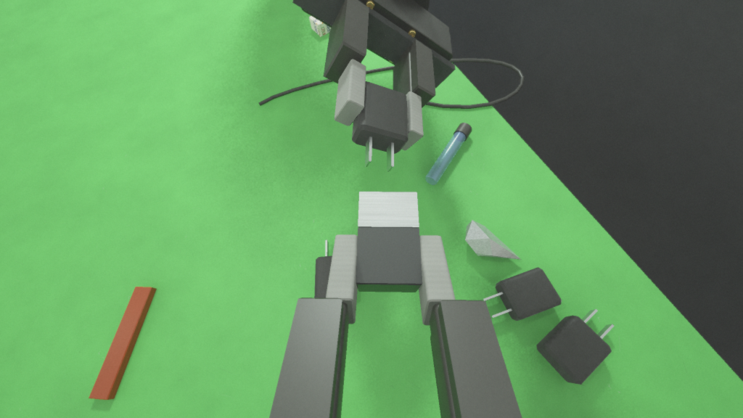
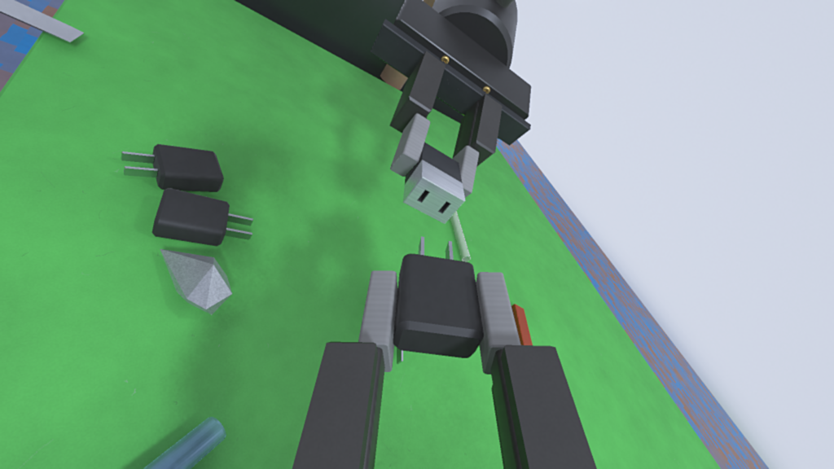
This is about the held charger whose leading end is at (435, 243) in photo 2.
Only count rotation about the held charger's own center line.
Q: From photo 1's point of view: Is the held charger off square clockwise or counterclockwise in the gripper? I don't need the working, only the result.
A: Counterclockwise
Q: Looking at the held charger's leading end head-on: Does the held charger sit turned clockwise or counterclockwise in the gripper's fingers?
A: Counterclockwise
